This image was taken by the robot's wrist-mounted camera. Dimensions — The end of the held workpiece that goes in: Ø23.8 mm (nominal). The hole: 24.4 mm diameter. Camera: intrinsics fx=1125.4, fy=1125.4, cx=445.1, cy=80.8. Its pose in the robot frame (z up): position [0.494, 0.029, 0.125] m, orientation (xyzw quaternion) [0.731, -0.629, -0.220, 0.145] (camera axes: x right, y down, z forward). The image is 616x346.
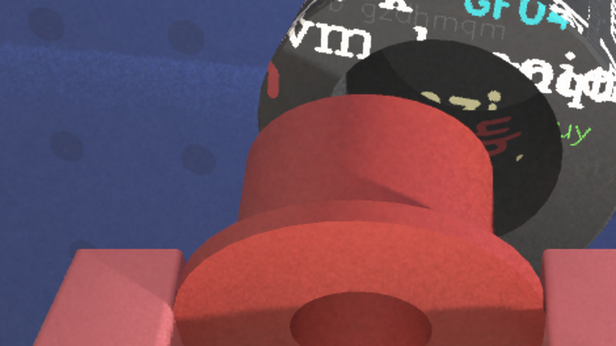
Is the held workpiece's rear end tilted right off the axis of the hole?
Yes
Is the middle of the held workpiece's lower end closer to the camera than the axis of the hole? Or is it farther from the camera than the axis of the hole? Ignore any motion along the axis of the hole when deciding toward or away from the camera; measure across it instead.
Farther
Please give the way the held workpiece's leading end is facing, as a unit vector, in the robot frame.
[0.28, 0.17, -0.94]
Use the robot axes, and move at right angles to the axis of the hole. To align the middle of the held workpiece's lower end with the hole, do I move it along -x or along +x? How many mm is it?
+x, 1.2 mm
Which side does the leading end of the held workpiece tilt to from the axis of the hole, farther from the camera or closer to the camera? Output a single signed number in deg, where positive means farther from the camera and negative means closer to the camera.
-15.0
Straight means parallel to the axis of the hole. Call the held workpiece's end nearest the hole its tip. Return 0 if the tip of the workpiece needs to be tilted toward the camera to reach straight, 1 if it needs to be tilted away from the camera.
1
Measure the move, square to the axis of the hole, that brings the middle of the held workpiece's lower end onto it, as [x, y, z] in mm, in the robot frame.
[1.2, -6.0, 0.0]
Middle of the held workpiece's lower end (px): (370, 176)
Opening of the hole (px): (440, 147)
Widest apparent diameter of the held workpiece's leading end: 246 px
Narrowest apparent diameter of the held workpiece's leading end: 151 px
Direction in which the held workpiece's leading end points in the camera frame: [0.00, -0.73, 0.68]
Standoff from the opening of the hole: 5.3 mm
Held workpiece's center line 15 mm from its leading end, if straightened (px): (335, 275)
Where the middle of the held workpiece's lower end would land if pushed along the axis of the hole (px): (380, 147)
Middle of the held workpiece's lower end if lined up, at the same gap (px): (432, 177)
